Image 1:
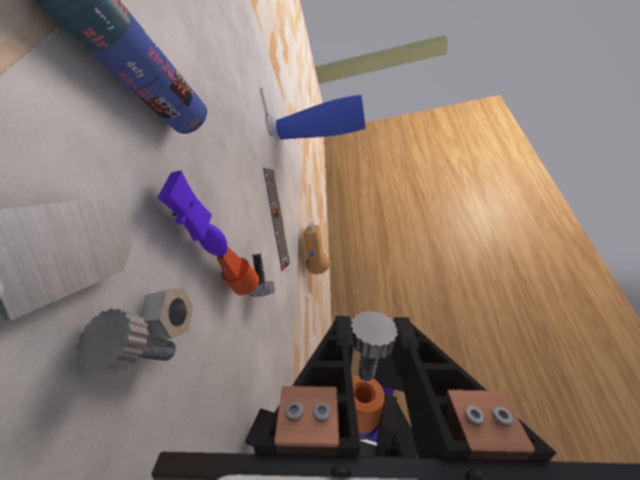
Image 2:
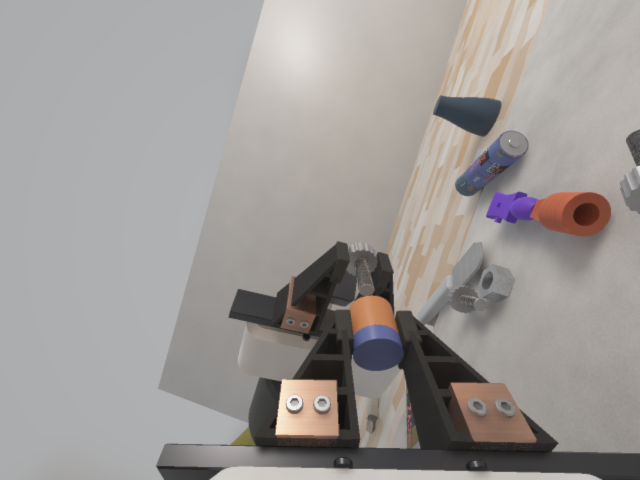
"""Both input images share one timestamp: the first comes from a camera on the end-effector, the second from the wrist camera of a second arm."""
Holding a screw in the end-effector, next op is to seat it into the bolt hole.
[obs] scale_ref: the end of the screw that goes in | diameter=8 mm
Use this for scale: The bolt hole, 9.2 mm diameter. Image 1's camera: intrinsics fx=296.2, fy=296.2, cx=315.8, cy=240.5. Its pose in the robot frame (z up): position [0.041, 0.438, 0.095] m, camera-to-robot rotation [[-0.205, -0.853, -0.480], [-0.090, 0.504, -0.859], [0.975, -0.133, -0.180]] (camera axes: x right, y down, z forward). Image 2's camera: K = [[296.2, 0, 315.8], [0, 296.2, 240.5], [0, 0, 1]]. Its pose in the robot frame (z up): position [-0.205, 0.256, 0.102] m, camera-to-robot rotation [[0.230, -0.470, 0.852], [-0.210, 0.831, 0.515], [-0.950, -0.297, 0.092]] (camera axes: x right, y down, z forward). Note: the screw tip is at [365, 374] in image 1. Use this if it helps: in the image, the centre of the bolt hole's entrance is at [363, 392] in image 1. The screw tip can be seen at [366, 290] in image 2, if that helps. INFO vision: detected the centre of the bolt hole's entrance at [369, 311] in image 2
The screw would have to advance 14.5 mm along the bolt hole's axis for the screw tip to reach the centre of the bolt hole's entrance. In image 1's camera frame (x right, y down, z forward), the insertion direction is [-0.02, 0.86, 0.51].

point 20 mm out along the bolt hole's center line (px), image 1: [368, 366]
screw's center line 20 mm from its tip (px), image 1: [371, 345]
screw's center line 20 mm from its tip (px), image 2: [361, 266]
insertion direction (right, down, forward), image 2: [-0.01, 0.52, -0.85]
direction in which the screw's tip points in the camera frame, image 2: [0.00, 0.53, -0.85]
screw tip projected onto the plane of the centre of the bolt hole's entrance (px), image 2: [370, 311]
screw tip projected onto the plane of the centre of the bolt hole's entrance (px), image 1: [362, 392]
